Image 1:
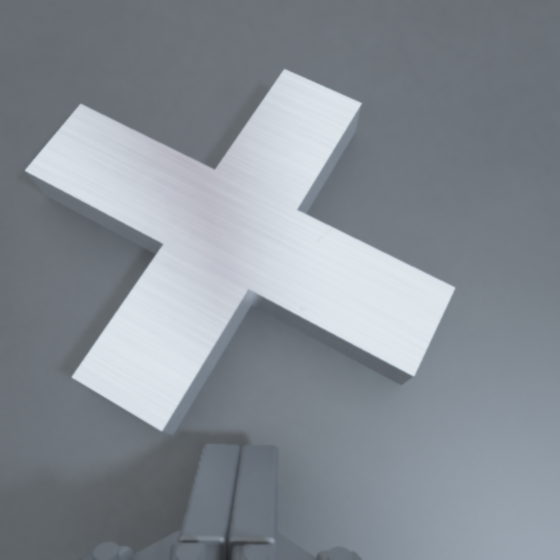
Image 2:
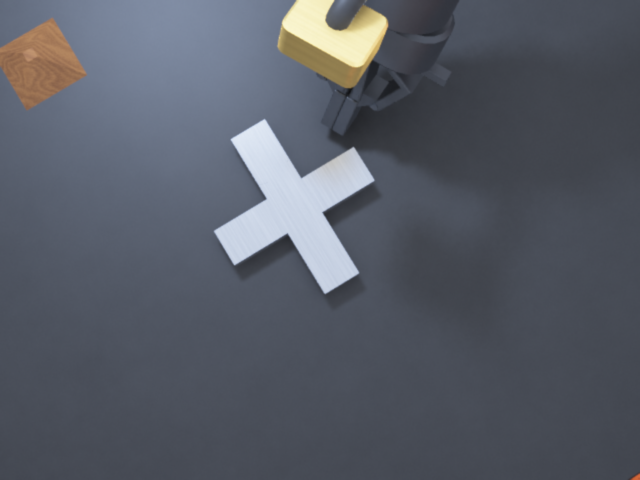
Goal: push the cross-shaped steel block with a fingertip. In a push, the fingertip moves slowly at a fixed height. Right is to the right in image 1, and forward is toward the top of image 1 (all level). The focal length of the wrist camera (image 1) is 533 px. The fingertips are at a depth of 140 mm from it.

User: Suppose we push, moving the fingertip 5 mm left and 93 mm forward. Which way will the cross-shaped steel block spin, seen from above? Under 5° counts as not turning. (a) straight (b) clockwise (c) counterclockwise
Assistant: a

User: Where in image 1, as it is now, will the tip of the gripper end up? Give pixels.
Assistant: (231, 181)

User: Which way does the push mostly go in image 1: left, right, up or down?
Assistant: up

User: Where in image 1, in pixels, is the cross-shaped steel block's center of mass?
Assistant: (233, 237)
